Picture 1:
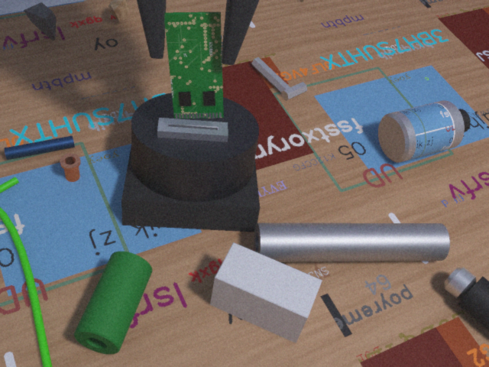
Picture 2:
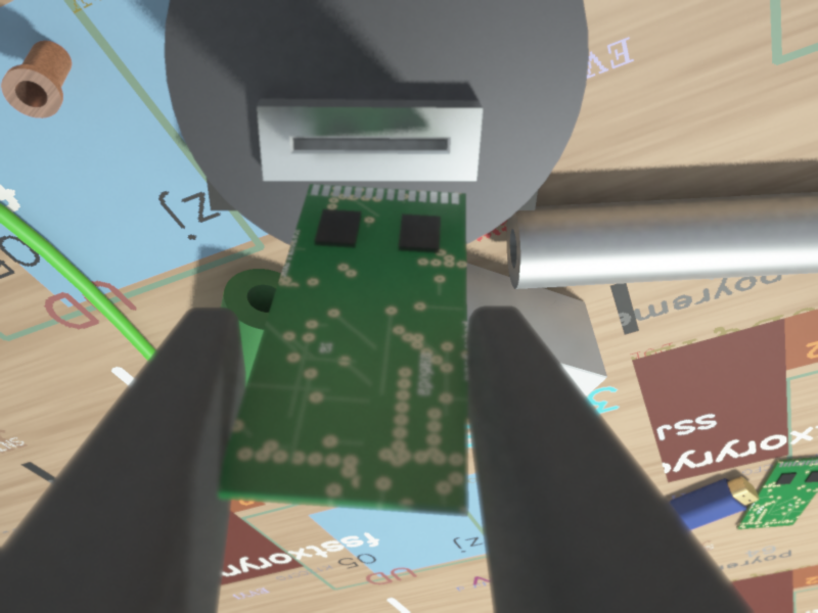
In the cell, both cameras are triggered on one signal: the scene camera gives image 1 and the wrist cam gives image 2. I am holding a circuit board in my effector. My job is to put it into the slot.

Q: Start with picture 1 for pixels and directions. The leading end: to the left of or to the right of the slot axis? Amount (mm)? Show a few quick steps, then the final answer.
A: Leading end at (199, 117), slot at (193, 126)
Gap along the axis ≈ 10.1 mm
Pushed straight in, it lands at (197, 131)
Its miss has a component of 5.1 px to the right
Scale that way ≈ 1.64 px/mm
Offset = 5.1 / 1.64 = 3.1 mm
Final answer: right, 3.1 mm
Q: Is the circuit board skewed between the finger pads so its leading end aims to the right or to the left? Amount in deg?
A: right, 7°
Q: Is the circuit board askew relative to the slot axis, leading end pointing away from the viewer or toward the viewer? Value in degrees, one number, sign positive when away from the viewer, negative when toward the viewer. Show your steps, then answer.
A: If it were straight, the circuit board would be seen about 58° from end-on
It's seen about 52° from end-on
Its tail end leans 58 - 52 = 6° toward the viewer, so its leading end points away from the viewer
Final answer: 6
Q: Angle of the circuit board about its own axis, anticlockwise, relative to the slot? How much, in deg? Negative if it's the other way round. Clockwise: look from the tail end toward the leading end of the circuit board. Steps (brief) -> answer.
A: Across its leading end, its midline runs from (174, 118) to (223, 117)
Matched to the slot, that would run from (174, 118) to (223, 117)
So it's rolled about 0°
Final answer: 0
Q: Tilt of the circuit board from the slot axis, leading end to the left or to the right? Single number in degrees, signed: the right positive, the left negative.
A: 7
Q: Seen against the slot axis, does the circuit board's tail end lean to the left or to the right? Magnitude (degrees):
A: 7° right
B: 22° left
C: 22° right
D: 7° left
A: D
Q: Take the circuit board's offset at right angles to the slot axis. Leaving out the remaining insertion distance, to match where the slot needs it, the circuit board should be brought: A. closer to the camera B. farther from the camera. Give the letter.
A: B
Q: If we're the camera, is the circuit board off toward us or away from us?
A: toward us
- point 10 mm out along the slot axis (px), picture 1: (194, 112)
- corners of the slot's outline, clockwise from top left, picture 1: (168, 123), (217, 127), (217, 129), (168, 126)
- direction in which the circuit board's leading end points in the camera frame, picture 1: [0.00, 0.71, 0.71]
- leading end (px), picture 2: (387, 191)
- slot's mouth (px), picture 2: (370, 145)
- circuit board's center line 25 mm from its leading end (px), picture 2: (375, 272)
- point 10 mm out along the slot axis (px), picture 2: (372, 165)
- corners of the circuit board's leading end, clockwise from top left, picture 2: (309, 183), (466, 192), (465, 200), (310, 190)
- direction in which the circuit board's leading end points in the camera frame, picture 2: [0.06, -0.64, 0.76]
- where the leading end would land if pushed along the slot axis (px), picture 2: (385, 170)
